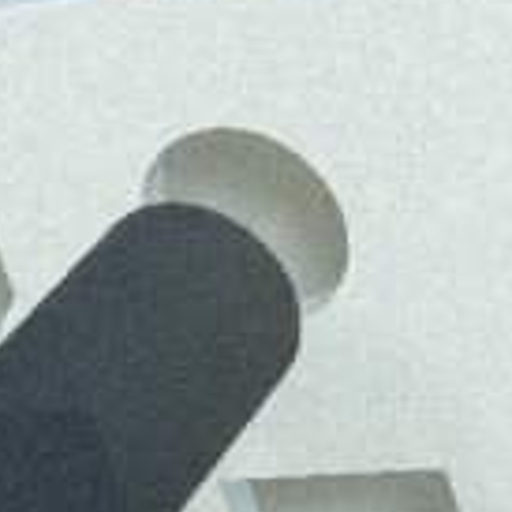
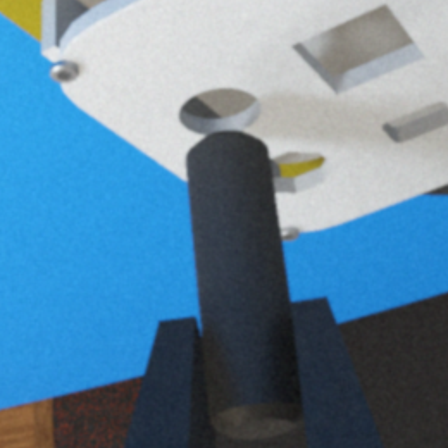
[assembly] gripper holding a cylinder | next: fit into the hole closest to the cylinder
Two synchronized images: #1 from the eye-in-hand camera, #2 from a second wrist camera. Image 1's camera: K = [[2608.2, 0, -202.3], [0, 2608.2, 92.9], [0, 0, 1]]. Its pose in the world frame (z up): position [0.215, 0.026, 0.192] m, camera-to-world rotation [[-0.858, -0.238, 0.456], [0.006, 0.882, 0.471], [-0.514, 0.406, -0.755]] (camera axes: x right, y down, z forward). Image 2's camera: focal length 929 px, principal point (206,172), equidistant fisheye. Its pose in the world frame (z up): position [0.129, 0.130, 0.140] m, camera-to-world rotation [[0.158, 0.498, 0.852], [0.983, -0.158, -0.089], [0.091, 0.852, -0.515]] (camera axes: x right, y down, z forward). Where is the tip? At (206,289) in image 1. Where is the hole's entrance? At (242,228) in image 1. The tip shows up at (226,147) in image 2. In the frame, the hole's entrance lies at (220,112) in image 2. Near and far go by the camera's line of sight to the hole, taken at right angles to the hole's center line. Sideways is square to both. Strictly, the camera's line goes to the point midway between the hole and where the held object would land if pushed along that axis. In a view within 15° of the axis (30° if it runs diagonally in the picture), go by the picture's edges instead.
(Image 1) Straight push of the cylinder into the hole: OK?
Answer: Not yet. Move the cylinder 1 mm left. Then slide it straight in.
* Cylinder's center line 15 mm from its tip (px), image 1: (111,401)
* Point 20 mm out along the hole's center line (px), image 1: (120,368)
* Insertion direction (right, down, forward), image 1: [0.51, -0.41, 0.76]
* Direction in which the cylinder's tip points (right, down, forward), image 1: [0.51, -0.41, 0.76]
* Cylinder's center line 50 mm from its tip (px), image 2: (258,421)
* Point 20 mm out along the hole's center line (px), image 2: (231,208)
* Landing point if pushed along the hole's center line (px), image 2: (221,110)
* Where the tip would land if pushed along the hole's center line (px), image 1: (252,236)
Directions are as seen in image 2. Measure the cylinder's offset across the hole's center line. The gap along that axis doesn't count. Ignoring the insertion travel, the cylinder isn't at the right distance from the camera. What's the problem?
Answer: It's too close to the camera.
